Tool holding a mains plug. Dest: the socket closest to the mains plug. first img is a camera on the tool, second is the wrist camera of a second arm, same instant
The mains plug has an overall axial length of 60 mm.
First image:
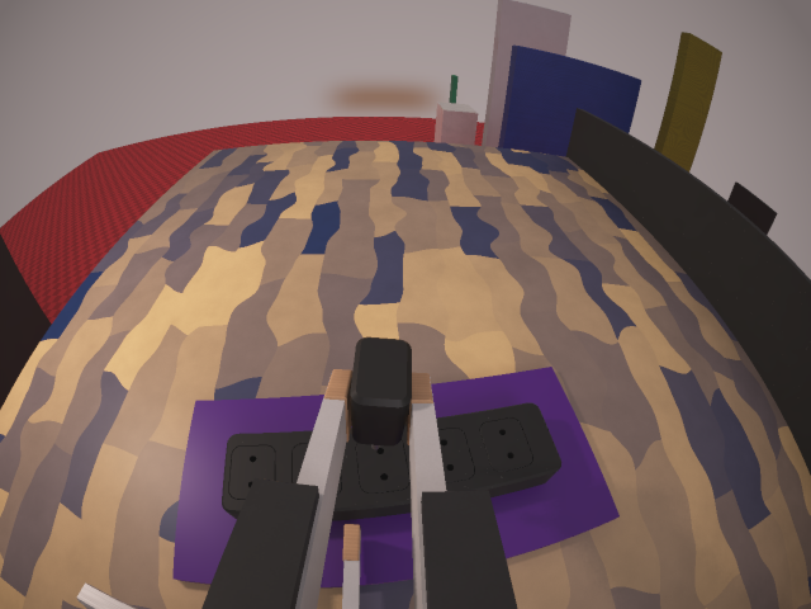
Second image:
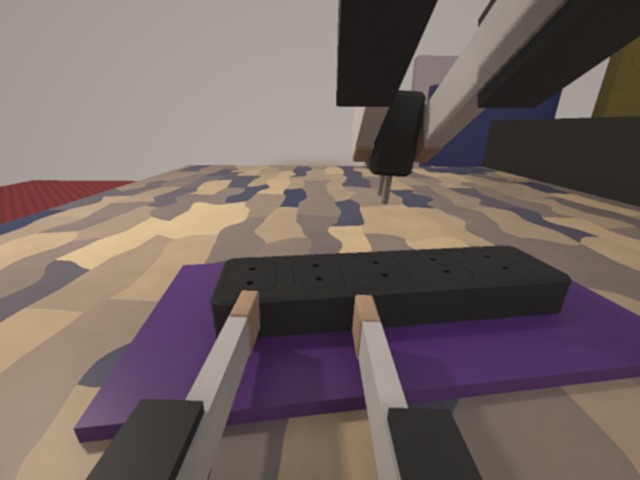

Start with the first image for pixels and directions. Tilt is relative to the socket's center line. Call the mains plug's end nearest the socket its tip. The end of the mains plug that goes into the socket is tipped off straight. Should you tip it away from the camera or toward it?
toward
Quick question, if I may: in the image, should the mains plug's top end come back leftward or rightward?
It should come back 3° leftward.
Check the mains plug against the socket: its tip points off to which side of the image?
Left
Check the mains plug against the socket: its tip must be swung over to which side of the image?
Right
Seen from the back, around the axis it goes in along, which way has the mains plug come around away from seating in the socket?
Clockwise
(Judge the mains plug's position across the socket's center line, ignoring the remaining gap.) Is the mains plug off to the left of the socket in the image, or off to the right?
It's off to the left.
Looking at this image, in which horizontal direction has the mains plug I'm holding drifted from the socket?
To the left.
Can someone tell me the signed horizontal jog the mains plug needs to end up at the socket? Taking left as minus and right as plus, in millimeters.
+3 mm
